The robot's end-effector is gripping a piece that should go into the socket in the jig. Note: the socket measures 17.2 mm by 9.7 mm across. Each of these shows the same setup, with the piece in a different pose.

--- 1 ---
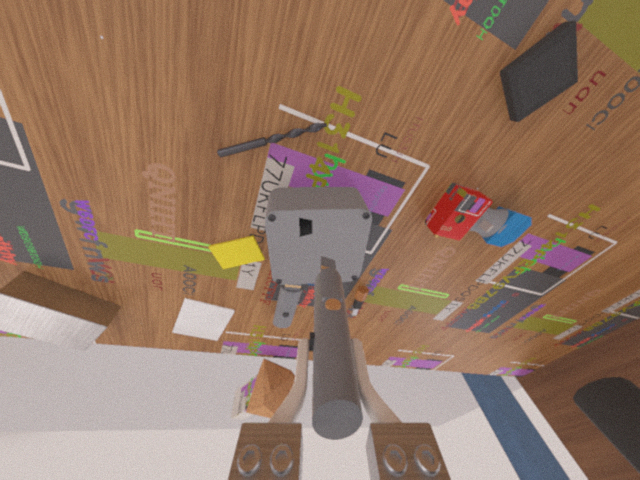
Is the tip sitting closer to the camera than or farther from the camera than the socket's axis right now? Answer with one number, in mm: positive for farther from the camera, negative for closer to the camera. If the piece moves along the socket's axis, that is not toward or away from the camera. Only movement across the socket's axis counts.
12.6
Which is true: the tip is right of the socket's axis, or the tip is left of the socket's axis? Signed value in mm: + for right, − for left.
11.0
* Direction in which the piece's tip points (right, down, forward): [0.00, -0.46, 0.89]

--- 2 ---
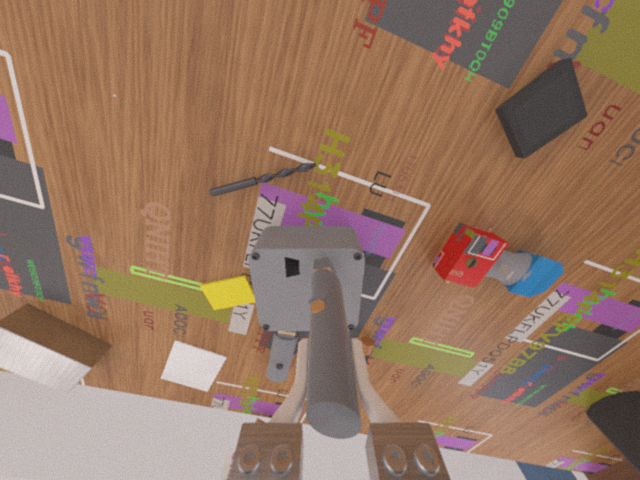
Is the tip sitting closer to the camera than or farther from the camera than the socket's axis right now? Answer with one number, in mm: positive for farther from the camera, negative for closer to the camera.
-4.7
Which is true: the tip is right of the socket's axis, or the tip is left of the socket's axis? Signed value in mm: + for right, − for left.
22.2
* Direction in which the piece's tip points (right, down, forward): [0.00, -0.46, 0.89]

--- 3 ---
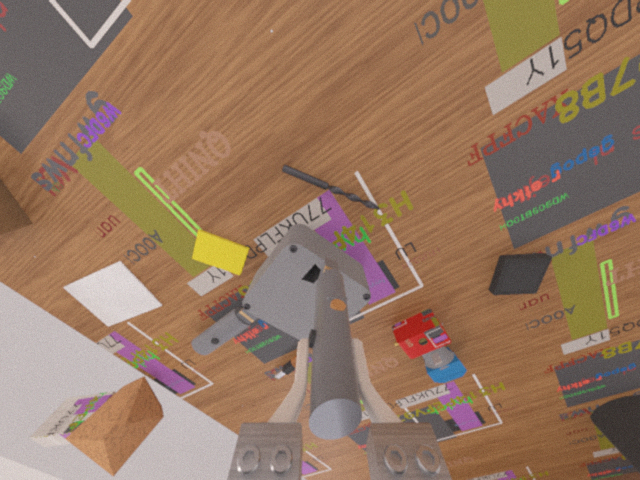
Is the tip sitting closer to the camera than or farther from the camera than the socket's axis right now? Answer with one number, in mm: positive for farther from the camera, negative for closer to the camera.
-12.7
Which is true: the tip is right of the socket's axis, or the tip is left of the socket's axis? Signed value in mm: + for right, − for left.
10.5
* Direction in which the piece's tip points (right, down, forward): [0.02, -0.45, 0.90]

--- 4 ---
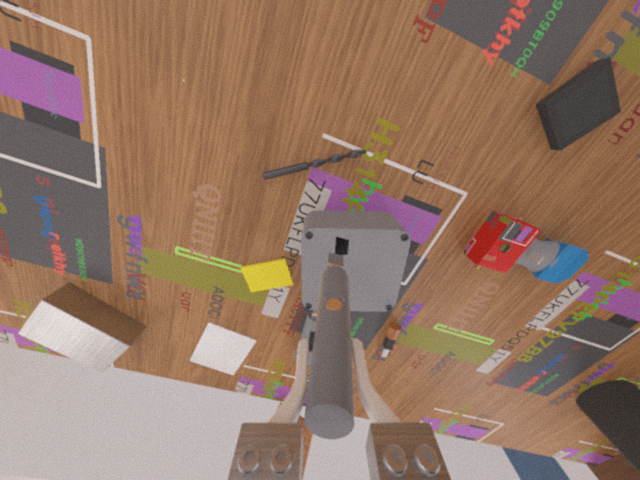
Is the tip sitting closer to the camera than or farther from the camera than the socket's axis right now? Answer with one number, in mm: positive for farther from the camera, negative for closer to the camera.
0.6
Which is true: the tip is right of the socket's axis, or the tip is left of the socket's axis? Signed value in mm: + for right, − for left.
-5.7
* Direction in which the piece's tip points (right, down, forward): [0.09, -0.50, 0.86]

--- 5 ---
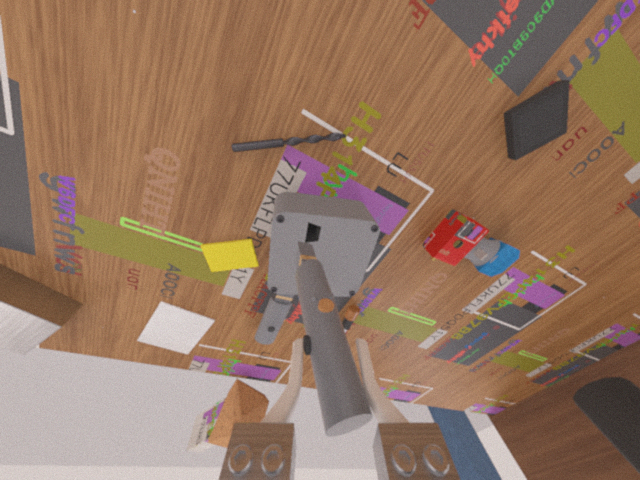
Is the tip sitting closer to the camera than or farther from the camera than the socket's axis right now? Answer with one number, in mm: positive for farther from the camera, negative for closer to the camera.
-1.7
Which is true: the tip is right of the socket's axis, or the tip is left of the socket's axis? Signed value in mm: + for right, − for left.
-8.1
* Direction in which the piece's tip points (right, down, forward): [-0.22, -0.63, 0.74]

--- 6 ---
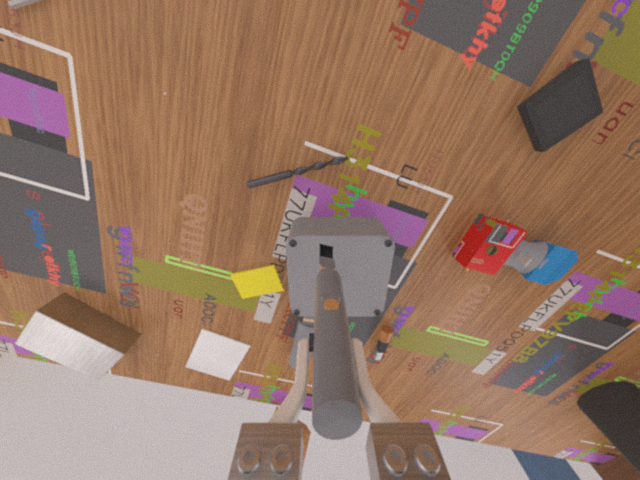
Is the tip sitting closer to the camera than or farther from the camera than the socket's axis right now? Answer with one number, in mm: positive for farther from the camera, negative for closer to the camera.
0.0
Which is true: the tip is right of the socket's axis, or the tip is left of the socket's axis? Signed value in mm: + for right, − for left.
0.0
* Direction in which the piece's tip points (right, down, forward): [0.00, -0.46, 0.89]

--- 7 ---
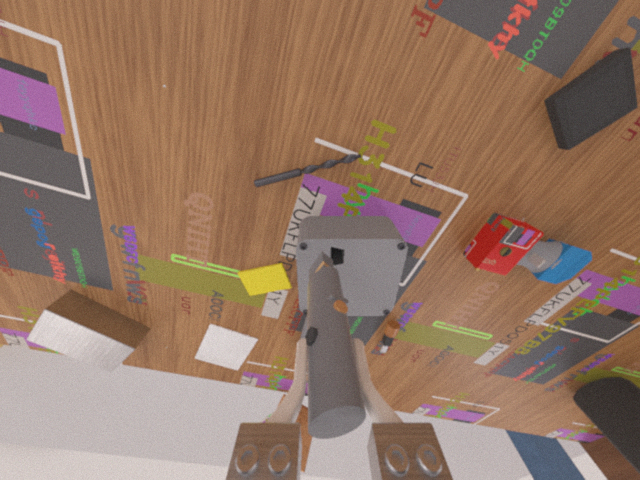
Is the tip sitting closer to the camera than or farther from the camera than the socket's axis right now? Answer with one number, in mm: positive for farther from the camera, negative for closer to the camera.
-4.9
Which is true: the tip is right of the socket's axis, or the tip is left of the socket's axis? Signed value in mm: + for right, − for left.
-11.0
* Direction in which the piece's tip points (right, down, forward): [-0.04, -0.51, 0.86]

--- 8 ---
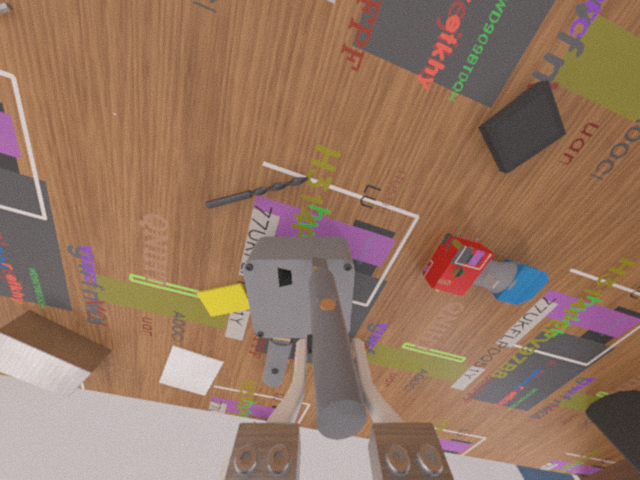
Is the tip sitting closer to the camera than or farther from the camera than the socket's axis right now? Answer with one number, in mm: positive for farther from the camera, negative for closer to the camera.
-15.6
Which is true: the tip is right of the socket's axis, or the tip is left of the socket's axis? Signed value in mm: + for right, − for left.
21.8
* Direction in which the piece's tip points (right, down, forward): [-0.08, -0.46, 0.88]
